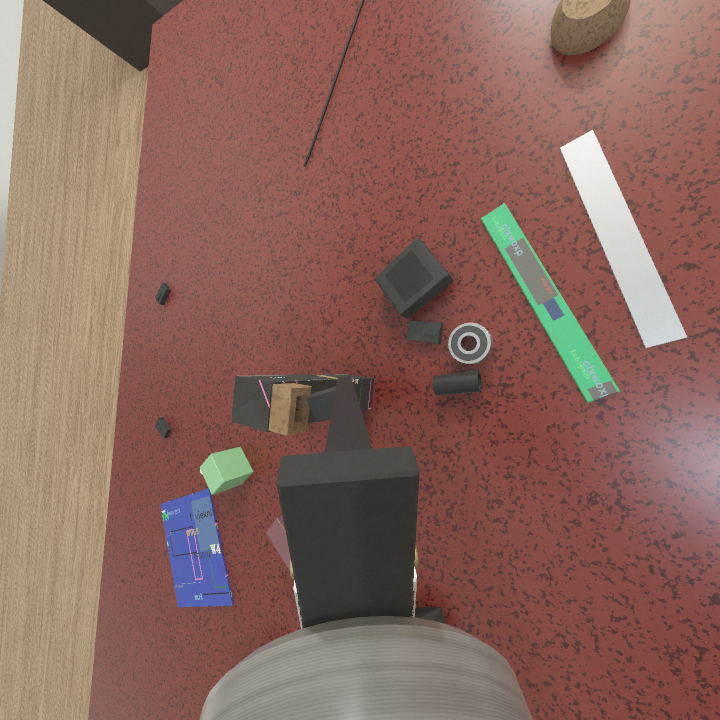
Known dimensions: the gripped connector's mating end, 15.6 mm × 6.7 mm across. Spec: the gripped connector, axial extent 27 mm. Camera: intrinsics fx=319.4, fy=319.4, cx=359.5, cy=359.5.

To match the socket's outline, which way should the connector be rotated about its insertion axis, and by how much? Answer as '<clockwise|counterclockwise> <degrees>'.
clockwise 23
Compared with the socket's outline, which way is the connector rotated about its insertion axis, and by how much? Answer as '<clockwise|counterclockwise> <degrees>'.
counterclockwise 23
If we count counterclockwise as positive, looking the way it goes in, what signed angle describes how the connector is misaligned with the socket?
23°
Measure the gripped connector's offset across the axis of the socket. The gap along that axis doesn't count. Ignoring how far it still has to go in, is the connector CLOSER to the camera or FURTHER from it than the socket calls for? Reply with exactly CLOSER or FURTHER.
FURTHER
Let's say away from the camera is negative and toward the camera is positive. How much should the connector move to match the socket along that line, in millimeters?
+8 mm
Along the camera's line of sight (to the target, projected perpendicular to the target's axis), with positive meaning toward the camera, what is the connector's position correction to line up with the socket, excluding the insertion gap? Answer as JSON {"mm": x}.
{"mm": 8}
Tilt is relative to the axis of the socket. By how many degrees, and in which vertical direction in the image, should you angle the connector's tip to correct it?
21° up
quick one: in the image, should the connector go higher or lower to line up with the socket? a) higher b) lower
b
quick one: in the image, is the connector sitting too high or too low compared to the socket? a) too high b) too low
a
